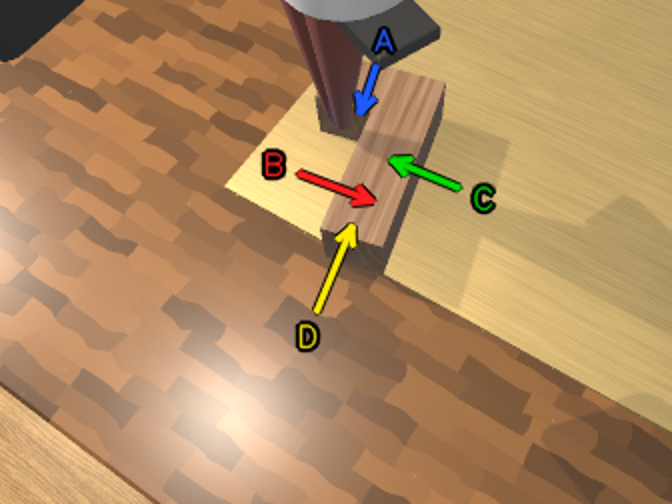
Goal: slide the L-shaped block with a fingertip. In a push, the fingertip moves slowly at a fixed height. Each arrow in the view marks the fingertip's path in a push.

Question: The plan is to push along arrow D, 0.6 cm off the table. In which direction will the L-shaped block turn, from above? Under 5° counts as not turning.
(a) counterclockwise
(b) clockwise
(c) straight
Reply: c

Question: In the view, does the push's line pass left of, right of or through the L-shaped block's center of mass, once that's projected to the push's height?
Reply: Through it

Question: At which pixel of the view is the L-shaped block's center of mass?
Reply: (379, 150)
